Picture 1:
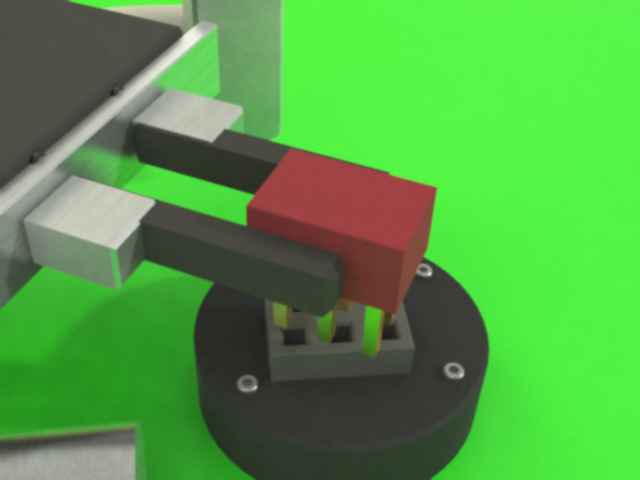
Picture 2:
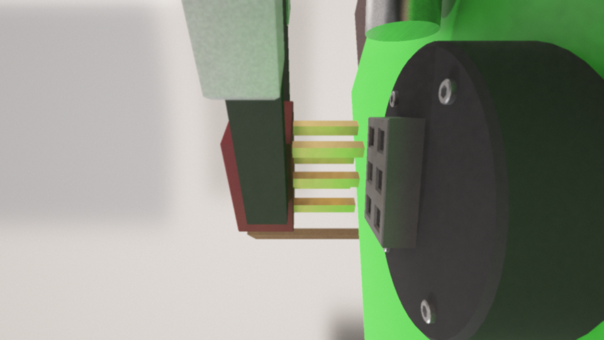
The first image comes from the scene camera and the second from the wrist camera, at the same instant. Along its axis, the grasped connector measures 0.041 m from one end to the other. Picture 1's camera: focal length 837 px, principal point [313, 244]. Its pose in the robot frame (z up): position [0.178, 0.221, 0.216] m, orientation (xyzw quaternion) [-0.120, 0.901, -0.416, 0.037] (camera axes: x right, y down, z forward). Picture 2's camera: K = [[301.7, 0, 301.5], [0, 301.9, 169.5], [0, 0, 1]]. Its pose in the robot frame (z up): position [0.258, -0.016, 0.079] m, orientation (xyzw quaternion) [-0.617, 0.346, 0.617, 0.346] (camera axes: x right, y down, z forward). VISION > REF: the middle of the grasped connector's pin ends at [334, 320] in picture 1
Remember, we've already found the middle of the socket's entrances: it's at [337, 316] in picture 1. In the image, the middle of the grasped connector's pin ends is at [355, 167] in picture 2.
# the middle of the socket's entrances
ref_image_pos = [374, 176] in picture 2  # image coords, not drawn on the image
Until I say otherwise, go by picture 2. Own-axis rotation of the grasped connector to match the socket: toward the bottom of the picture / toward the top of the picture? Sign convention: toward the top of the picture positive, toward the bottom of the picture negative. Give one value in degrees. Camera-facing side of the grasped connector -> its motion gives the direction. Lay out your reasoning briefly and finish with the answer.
Across its leading end, its midline runs from [351, 196] to [360, 133]
Matched to the socket, that would run from [354, 206] to [357, 126]
So it's rolled about 29° toward the bottom of the picture
Answer: 29

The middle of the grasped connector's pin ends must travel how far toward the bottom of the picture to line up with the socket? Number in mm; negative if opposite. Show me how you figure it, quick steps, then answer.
Leading end at [355, 167], socket at [374, 176]
Gap along the axis ≈ 4.8 mm
Pushed straight in, it lands at [370, 167]
Its miss has a component of 8.8 px toward the top of the picture
Scale that way ≈ 3.02 px/mm
Offset = 8.8 / 3.02 = 2.9 mm
Answer: 2.9

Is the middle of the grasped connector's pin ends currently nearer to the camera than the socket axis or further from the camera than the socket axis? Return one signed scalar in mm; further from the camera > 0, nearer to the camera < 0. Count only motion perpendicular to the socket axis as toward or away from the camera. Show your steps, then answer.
Picture 2: leading end at [355, 167], socket at [374, 176]
Picture 1: leading end at [334, 320], socket at [337, 316]
Let g be the gap along the axis, d the offset away from picture 2's camera, and s the offset downward in picture 2
s ≈ -2.9 mm
In picture 2 it looks 6.0 mm out along the axis: 0.97 g + 0.23 d = 6.0
In picture 1 it looks -1.2 mm out along the axis: 0.7 g - 0.66 d + 0.26 s = -1.2
Solving: g = 4.8 mm, d = 5.8 mm
Answer: 5.8
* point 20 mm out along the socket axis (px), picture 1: [341, 260]
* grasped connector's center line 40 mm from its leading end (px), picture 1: [343, 197]
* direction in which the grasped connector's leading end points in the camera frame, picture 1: [-0.03, 0.76, 0.65]
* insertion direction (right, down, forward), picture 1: [-0.03, 0.76, 0.65]
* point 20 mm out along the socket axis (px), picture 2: [311, 176]
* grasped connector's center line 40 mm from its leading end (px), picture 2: [238, 167]
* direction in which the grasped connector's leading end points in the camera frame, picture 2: [1.00, 0.00, 0.00]
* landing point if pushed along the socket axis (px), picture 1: [333, 333]
